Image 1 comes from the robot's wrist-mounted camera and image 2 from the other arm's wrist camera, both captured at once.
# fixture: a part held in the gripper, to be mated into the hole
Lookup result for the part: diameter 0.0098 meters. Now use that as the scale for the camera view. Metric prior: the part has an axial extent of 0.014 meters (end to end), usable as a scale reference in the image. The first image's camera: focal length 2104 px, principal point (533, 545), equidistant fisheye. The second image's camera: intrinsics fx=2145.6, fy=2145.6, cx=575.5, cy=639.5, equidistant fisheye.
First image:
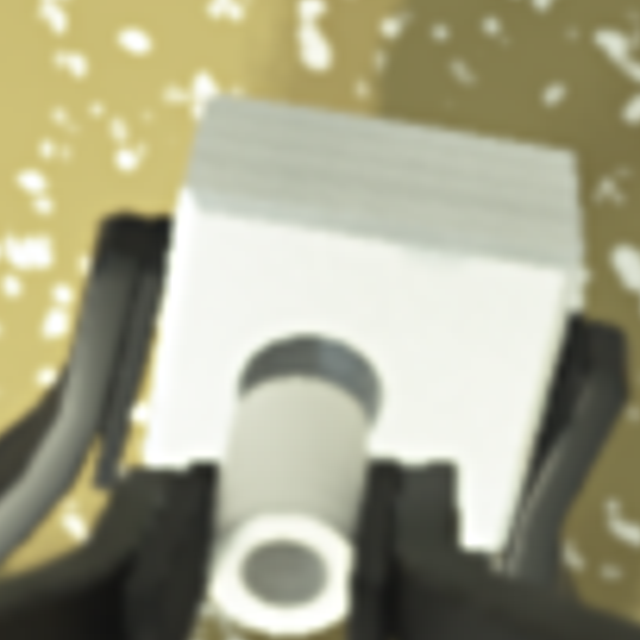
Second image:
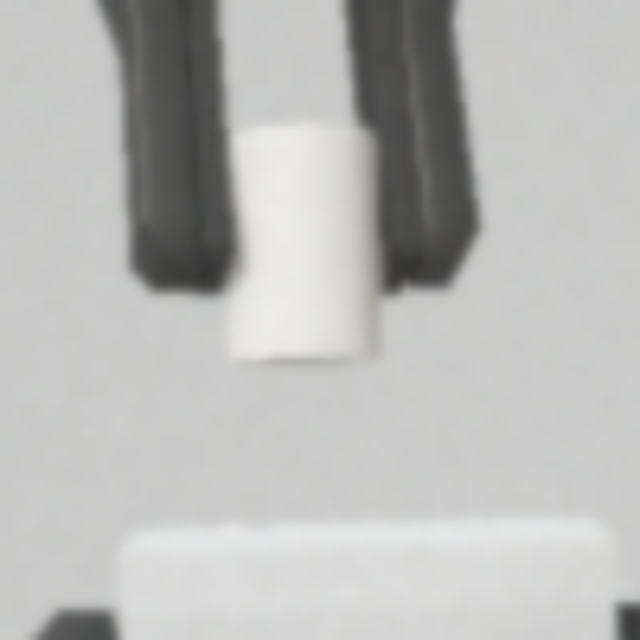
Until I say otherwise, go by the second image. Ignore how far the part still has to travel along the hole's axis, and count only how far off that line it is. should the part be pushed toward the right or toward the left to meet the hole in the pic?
toward the right
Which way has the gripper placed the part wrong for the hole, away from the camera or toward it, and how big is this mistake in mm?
Away from the camera, 4 mm.
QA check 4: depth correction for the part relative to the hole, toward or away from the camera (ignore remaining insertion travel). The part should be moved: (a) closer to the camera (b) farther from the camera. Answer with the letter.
a
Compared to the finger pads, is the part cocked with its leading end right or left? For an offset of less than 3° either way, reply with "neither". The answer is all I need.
neither
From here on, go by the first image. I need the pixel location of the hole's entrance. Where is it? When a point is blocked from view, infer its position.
(309, 396)
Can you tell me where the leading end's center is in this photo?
(298, 437)
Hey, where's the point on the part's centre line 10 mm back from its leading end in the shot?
(289, 529)
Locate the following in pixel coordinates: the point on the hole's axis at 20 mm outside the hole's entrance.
(293, 572)
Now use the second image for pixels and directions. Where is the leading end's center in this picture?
(305, 360)
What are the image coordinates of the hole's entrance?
(319, 524)
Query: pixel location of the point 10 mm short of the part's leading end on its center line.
(302, 206)
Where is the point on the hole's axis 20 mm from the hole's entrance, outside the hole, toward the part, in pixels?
(312, 206)
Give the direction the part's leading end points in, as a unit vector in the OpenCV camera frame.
[0.03, 1.00, 0.06]
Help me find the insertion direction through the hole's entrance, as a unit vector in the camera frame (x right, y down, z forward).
[0.02, 1.00, 0.06]
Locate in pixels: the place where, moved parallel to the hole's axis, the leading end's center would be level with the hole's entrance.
(309, 524)
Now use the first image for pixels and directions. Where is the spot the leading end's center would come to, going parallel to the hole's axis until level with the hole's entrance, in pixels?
(307, 350)
